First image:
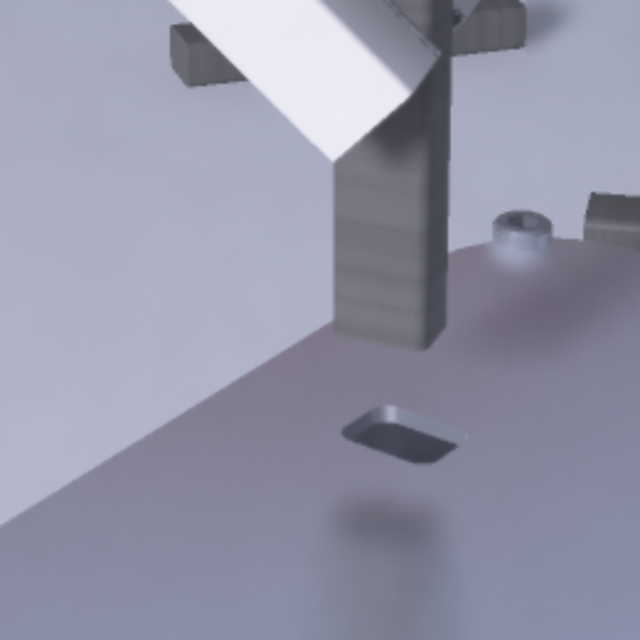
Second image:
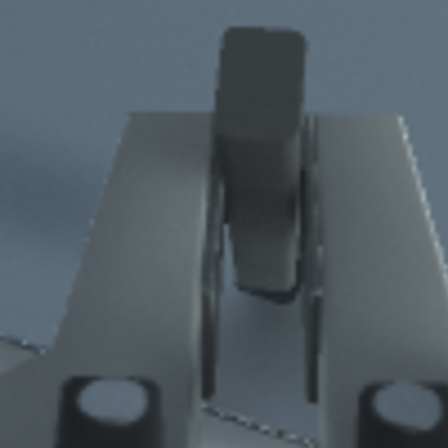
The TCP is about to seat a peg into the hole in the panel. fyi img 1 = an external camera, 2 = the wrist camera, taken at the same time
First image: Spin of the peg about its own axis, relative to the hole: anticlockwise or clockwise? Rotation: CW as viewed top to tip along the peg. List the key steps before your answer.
Across its tip, its midline runs from [342, 319] to [437, 337]
Matched to the hole, that would run from [348, 315] to [431, 342]
So it's rolled about 14° anticlockwise
So: anticlockwise
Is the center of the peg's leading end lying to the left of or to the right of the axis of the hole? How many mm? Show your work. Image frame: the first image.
Tip at [389, 328], hole at [404, 434]
Gap along the axis ≈ 11.1 mm
Pushed straight in, it lands at [388, 427]
Its miss has a component of 16.5 px to the left
Scale that way ≈ 10.06 px/mm
Offset = 16.5 / 10.06 = 1.6 mm
So: 1.6 mm left
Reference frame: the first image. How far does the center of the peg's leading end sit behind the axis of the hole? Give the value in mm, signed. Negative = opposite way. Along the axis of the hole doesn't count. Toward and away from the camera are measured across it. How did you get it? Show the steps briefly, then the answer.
The first image: tip at [389, 328], hole at [404, 434]
The second image: tip at [267, 249], hole at [275, 257]
Let g be the gap along the axis, d the offset away from the first image's camera, and s the offset to the right in the first image
s ≈ -1.6 mm
In the first image it looks 10.3 mm out along the axis: 0.87 g + 0.49 d = 10.3
In the second image it looks -0.9 mm across the axis (right is positive): -0.98 d - 0.21 s = -0.9
Solving: g = 11.1 mm, d = 1.3 mm
So: +1.3
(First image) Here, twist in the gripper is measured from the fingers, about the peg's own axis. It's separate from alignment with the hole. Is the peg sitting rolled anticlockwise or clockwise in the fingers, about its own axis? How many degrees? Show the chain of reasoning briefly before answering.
Across its tip, its midline runs from [342, 319] to [437, 337]
Square in the fingers, that would run from [341, 321] to [438, 336]
So it's rolled about 4° clockwise
So: 4° clockwise
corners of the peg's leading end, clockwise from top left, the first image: [356, 304], [449, 322], [424, 353], [329, 335]
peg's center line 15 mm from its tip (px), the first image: [391, 189]
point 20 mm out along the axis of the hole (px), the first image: [408, 252]
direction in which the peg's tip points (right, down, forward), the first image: [-0.03, 0.89, 0.46]
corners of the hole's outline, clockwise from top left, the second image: [259, 206], [321, 227], [292, 309], [229, 287]
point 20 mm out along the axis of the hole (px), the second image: [273, 213]
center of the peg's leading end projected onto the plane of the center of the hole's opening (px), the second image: [269, 271]
